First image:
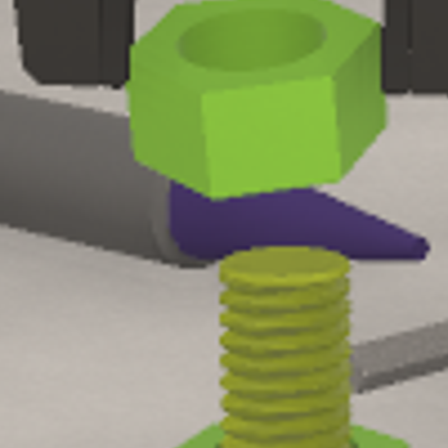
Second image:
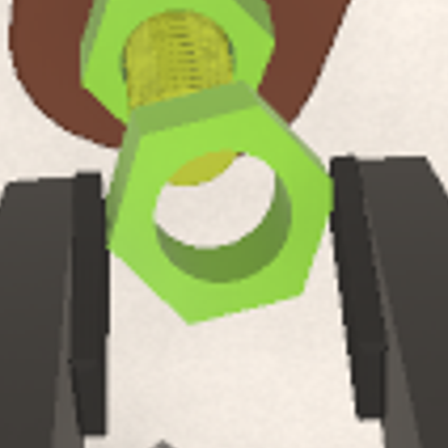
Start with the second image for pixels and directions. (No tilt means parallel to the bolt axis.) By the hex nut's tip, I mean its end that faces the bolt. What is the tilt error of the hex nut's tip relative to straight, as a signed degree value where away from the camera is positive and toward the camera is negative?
+13°
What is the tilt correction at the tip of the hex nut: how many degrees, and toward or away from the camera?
13° toward the camera
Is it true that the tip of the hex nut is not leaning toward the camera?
Yes
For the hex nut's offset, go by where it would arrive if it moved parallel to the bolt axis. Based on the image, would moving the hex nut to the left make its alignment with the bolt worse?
No
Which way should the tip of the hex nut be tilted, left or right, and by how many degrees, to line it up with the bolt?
Right, 5 degrees
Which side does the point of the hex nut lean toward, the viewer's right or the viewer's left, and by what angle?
The viewer's left, 5°
